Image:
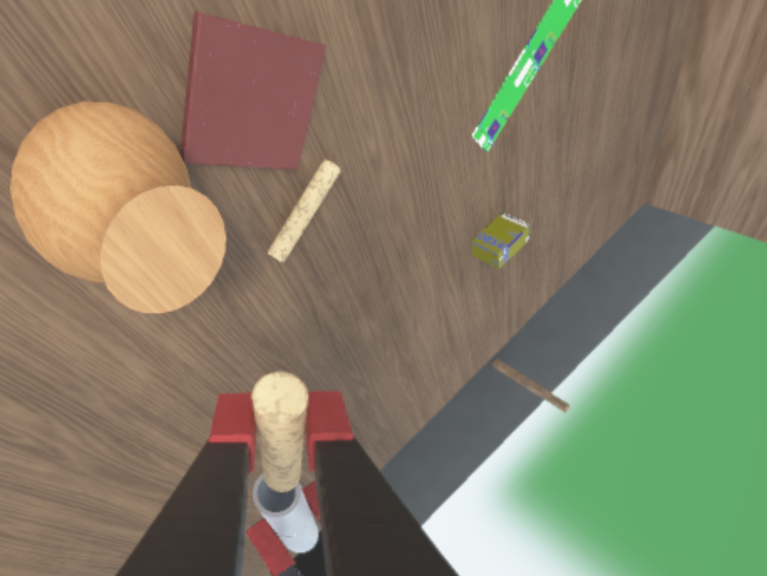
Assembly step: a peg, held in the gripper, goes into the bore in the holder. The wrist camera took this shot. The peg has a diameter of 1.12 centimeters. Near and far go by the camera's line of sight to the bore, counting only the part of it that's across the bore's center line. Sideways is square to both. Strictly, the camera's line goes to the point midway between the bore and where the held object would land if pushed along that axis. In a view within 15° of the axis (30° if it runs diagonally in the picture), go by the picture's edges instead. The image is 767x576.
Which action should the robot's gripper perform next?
Tilt the peg's back end 6 degrees left and 6 degrees away from the camera, pivoting on its tip. Shift the peg 4.2 mm left and 0.7 mm toward the camera. Then push it straight in.
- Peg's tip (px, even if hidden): (281, 474)
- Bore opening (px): (276, 492)
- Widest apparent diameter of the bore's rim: 40 px
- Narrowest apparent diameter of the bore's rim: 38 px
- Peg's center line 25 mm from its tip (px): (281, 448)
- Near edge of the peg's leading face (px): (289, 488)
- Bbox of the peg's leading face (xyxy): [265, 458, 298, 490]
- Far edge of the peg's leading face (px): (274, 459)
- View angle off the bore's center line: 18 degrees
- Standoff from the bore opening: 10.5 mm
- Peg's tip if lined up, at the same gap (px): (270, 482)
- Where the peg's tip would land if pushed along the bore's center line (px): (286, 484)
